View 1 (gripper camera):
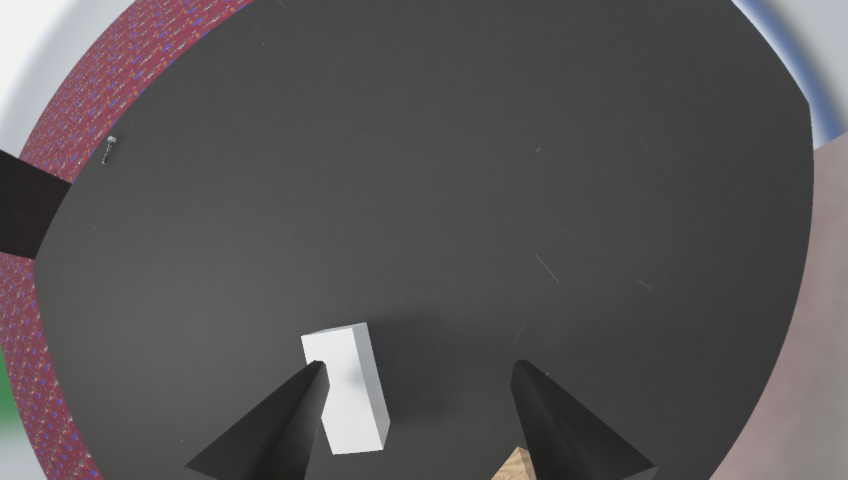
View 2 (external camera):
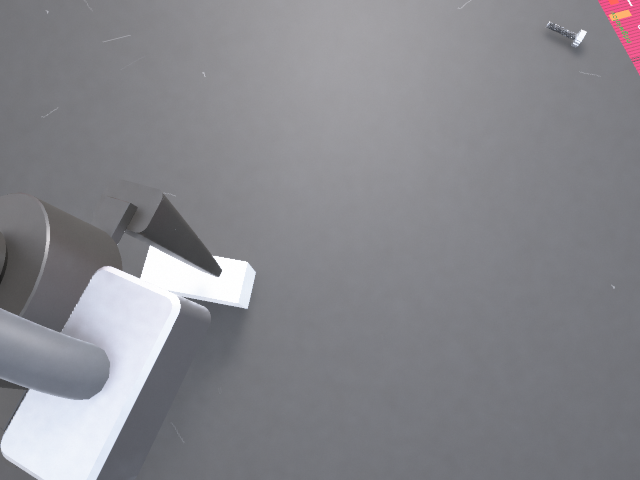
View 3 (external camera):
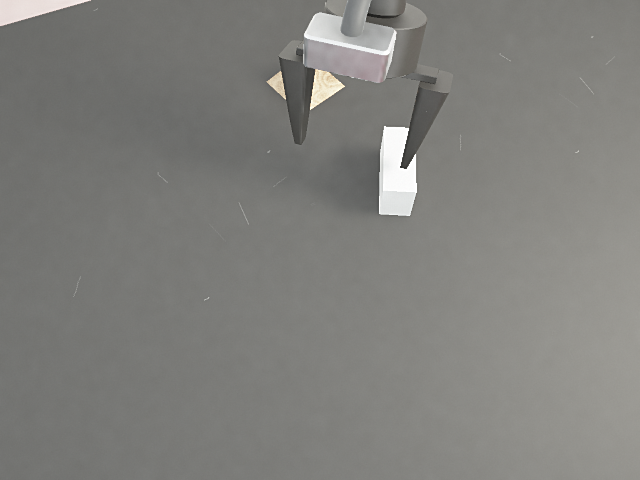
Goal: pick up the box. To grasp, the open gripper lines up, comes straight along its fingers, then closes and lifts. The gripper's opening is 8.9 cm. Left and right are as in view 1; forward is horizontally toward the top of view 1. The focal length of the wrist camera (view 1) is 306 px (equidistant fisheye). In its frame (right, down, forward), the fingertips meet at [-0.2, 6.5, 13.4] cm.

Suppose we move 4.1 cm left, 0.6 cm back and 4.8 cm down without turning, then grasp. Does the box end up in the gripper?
Yes.

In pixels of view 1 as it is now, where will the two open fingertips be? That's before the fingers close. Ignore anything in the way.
[291, 361] and [425, 368]
